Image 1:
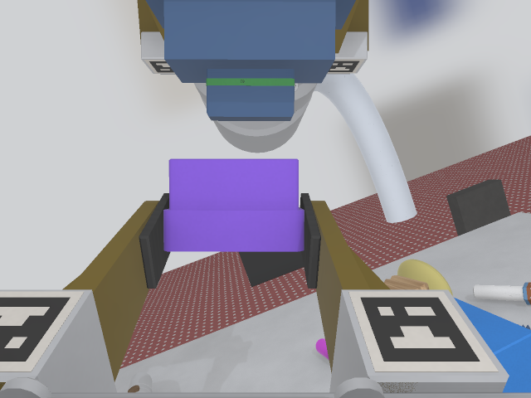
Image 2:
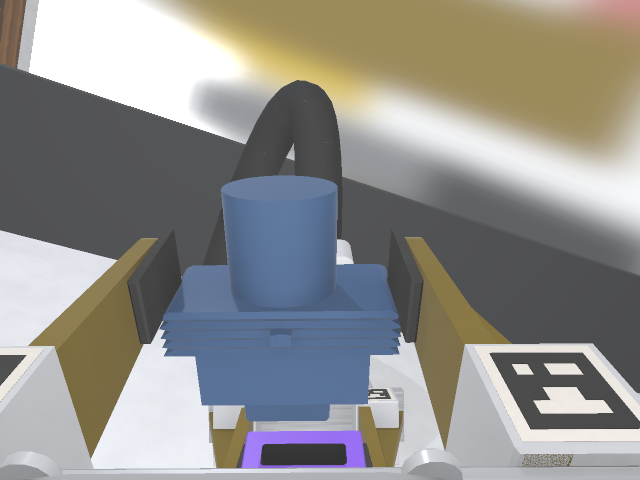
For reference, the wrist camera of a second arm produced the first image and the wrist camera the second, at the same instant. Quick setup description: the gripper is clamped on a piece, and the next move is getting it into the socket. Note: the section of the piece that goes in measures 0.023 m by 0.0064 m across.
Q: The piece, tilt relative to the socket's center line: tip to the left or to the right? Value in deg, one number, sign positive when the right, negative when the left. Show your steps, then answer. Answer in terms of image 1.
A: Tip at (250, 118)
20 mm back along its center line: (250, 43)
If it were straight, that would be at (250, 43)
The difference has a component of 0.3 px to the right
At about 3.74 px/mm, that's 0.3 / 3.74 = 0.1 mm
Its rear end leans asin(0.1 / 20) = 0° that way
=> 0
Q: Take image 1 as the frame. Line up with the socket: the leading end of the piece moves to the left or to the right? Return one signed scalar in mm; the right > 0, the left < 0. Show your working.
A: Tip at (250, 118), socket at (235, 160)
Gap along the axis ≈ 11.0 mm
Pushed straight in, it lands at (250, 159)
Its miss has a component of 14.9 px to the right
Scale that way ≈ 3.62 px/mm
Offset = 14.9 / 3.62 = 4.1 mm
=> -4.1
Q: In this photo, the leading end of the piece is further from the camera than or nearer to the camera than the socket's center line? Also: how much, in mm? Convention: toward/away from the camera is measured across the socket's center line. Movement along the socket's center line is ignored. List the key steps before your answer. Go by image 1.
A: Image 1: tip at (250, 118), socket at (235, 160)
Image 2: tip at (288, 412), socket at (303, 454)
Let g be the gap along the axis, d the offset away from image 1's camera, and s the offset to the right in image 1
s ≈ 4.1 mm
In image 1 it looks 11.3 mm out along the axis: 1.0 g - 0.07 d = 11.3
In image 2 it looks 10.5 mm out along the axis: 0.66 g - 0.75 d - 0.02 s = 10.5
Solving: g = 11.0 mm, d = -4.4 mm
=> nearer, 4.4 mm
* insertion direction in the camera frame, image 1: [0.00, 1.00, 0.04]
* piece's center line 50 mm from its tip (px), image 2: (282, 249)
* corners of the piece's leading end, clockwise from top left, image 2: (250, 405), (326, 404), (327, 420), (247, 421)
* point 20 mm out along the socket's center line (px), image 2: (303, 398)
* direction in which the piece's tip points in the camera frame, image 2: [0.01, 0.92, 0.39]
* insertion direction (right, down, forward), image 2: [0.00, 0.92, 0.39]
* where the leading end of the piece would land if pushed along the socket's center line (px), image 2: (289, 442)
